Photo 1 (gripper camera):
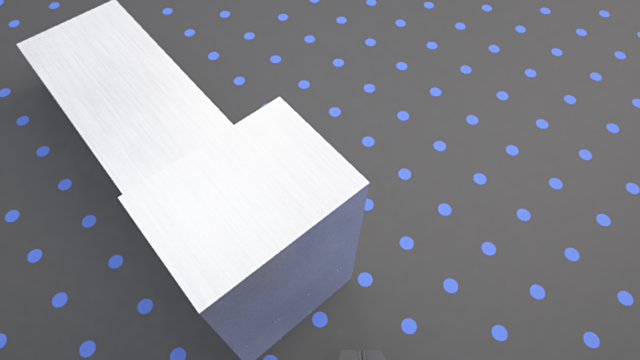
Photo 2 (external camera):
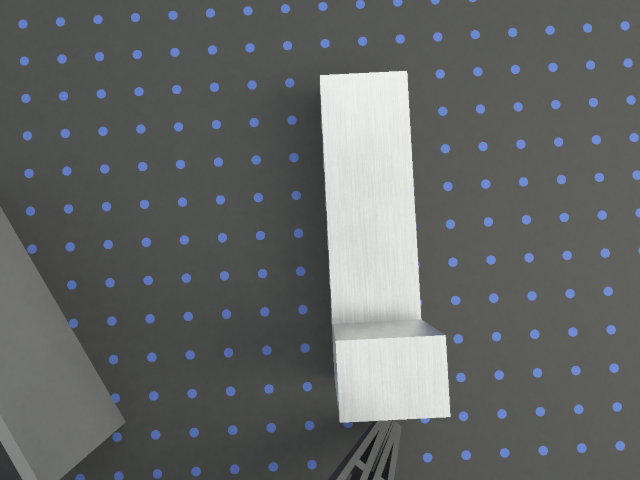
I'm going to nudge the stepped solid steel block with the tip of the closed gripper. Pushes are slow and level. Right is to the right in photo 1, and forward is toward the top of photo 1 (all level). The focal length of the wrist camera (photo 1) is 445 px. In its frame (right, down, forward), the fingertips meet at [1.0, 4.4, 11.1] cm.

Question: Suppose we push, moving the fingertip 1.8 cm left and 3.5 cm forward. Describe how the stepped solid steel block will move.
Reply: It slides, and turns counterclockwise by about 5° (seen from above).

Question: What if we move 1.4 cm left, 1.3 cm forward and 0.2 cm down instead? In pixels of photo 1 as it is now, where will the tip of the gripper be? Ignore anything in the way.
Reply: [305, 305]

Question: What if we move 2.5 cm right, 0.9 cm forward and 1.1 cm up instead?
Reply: [469, 311]
